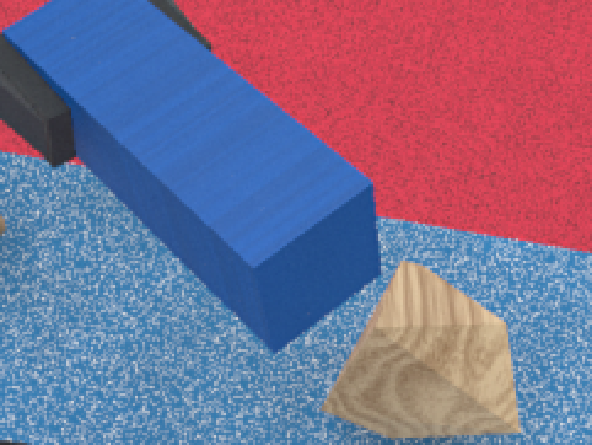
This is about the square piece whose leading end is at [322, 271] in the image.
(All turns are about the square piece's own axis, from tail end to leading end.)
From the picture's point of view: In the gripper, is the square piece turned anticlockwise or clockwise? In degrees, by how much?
anticlockwise, 10°
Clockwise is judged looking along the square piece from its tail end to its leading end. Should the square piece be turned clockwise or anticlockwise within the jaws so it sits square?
anticlockwise
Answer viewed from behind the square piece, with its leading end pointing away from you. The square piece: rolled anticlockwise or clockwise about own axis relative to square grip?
clockwise
